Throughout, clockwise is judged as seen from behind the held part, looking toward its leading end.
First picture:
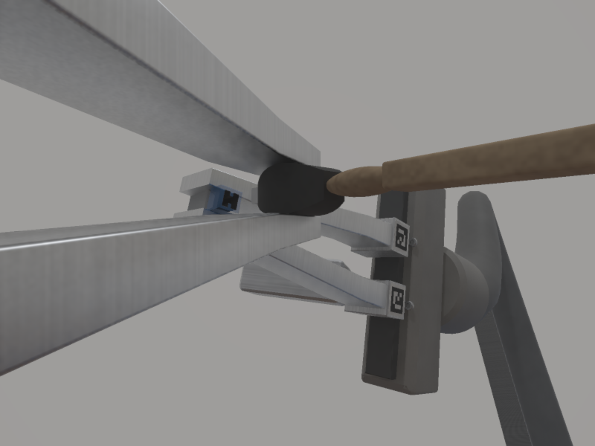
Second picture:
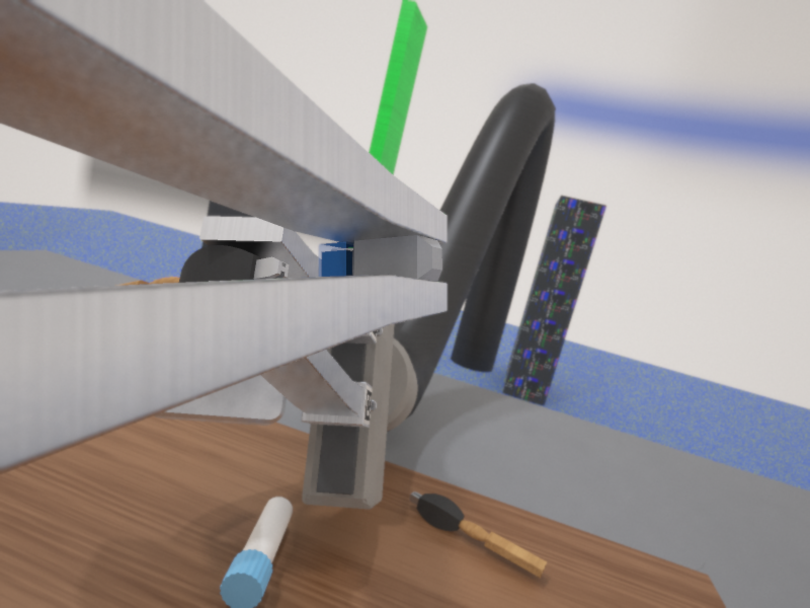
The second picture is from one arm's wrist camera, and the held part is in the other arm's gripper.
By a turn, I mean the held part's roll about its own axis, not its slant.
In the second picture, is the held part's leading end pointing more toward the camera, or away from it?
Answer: toward
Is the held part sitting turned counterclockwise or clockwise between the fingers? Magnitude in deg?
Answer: 0°
